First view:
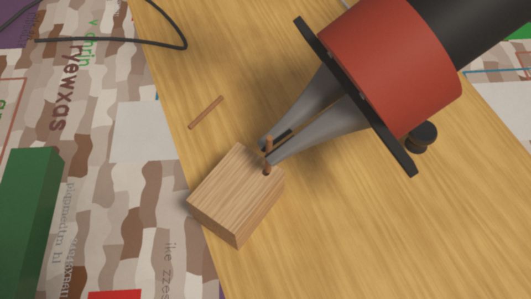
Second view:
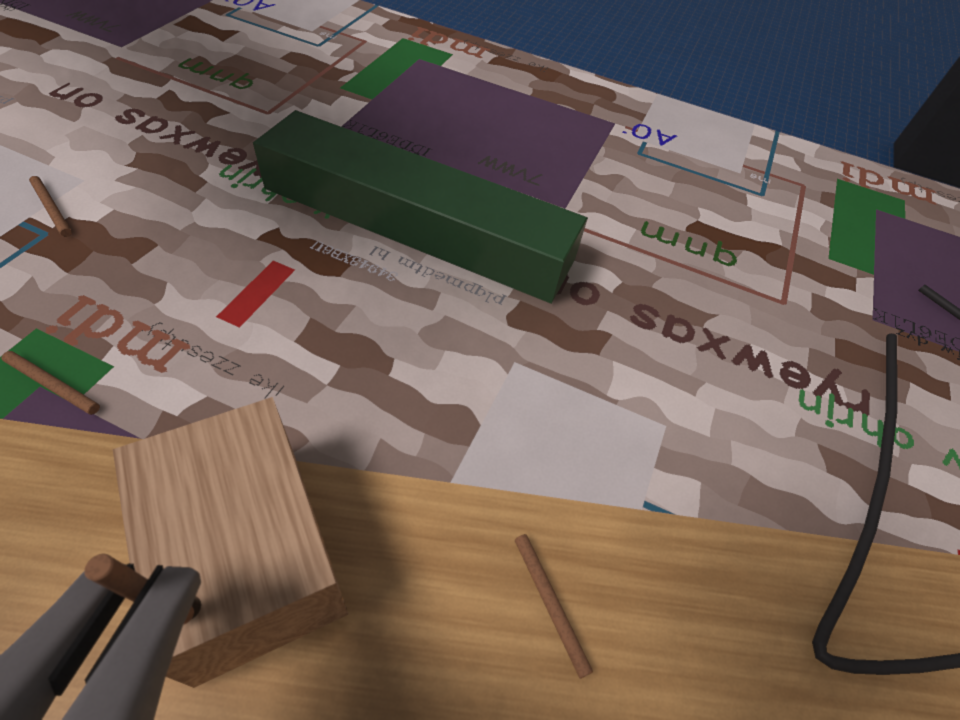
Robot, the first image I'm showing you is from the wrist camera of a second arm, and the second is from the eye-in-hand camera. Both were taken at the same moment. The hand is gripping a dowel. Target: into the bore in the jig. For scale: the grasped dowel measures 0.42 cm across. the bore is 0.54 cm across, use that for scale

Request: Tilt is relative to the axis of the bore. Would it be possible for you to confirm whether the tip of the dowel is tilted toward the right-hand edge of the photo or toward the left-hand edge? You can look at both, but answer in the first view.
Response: It is tilted toward the left-hand edge.

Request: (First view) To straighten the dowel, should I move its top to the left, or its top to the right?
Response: Top to the left

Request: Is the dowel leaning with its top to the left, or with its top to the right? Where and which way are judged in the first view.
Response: Top to the right

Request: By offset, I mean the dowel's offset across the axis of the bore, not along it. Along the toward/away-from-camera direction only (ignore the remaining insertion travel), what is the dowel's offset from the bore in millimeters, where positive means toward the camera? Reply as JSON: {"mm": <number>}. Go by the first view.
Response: {"mm": -1}

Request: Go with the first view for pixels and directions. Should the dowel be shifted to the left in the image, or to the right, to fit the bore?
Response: It should be shifted to the left.
